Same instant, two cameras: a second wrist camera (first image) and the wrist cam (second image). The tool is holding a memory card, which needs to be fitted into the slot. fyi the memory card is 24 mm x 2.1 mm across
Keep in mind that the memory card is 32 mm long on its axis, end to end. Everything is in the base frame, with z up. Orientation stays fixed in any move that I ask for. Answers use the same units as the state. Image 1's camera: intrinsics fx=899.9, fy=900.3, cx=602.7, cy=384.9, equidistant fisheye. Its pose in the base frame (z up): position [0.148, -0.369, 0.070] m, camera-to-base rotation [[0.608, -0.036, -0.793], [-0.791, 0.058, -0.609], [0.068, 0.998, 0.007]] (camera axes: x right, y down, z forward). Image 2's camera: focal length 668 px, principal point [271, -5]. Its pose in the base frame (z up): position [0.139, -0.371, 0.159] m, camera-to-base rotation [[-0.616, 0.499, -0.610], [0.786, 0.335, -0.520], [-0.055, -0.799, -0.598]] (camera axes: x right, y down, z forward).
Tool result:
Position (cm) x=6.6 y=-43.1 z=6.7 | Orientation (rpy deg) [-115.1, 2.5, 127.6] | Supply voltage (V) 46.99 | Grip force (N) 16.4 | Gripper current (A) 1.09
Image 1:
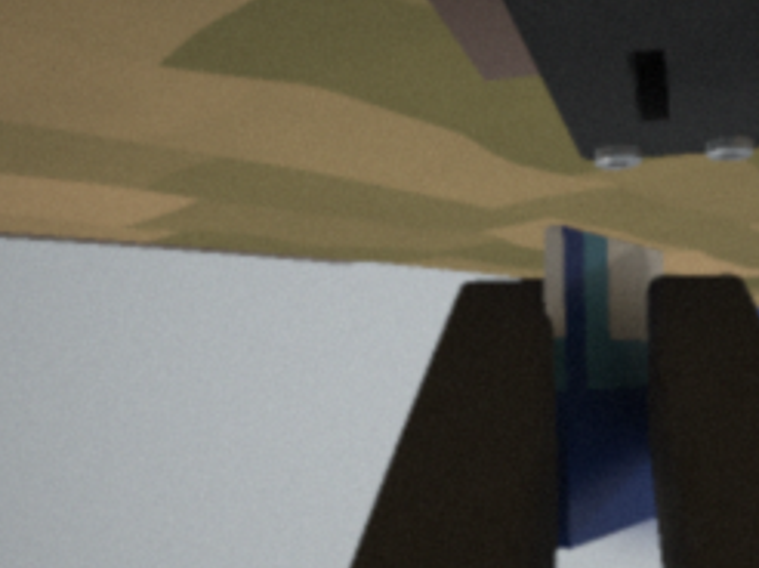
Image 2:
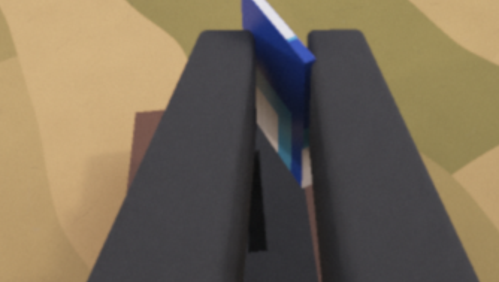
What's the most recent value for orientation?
[-115.1, 2.5, 127.6]

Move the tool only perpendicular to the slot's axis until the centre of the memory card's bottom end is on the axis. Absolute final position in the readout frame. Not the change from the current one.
x=7.0 y=-43.5 z=6.7
